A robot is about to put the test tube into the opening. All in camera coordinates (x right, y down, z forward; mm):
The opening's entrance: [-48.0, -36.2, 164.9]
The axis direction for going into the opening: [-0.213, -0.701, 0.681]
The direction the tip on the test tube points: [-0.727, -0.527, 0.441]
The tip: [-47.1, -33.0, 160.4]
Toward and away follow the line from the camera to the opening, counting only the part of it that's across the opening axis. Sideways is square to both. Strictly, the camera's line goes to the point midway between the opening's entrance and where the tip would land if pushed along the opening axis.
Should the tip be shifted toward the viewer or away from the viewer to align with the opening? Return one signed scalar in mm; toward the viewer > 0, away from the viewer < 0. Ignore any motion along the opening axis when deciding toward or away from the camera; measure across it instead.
-0.9
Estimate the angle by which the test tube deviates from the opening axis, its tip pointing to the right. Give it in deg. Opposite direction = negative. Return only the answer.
-34
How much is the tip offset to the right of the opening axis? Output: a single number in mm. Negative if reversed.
-0.4
